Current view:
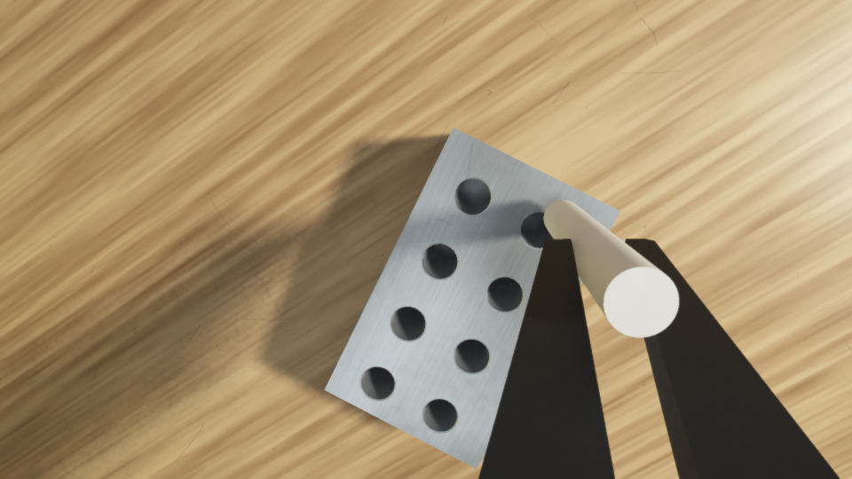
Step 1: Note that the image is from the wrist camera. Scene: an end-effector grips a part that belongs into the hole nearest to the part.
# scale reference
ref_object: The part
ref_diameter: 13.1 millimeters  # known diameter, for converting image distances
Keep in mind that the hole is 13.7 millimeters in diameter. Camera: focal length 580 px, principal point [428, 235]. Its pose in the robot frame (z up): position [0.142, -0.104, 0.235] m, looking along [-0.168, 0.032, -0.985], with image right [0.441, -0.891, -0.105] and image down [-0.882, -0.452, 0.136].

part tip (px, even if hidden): [562, 217]
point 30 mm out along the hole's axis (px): [547, 242]
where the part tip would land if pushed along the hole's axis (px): [558, 214]
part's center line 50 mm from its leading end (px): [587, 244]
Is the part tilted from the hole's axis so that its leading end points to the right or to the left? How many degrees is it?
left, 1 deg
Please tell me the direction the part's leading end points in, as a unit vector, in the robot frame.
[0.03, 0.03, -1.00]
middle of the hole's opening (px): [539, 230]
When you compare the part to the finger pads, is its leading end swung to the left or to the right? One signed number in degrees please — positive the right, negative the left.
-1
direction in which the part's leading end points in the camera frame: [0.09, -0.18, 0.98]
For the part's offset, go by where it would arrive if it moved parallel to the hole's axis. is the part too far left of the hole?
no
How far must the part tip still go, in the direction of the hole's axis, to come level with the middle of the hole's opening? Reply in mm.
Unclear when looking along the axis: about 0 to 21 mm. A look from the side would settle it.
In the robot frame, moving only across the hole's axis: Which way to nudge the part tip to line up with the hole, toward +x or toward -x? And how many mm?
-x, 8.5 mm
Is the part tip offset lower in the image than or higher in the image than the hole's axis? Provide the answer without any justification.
higher
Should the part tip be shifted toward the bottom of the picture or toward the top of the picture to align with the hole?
down
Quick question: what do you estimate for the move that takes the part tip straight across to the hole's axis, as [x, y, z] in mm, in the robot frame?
[-8.5, 3.4, 0.0]
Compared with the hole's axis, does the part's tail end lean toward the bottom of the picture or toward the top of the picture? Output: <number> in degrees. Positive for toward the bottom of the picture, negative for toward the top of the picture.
2
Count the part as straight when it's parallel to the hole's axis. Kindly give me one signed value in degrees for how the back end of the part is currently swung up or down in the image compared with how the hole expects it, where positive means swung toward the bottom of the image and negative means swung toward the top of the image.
+2°
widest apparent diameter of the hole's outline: 37 px
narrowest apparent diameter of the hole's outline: 36 px
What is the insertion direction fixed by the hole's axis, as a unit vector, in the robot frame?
[0.00, 0.00, -1.00]
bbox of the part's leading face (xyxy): [545, 201, 578, 234]
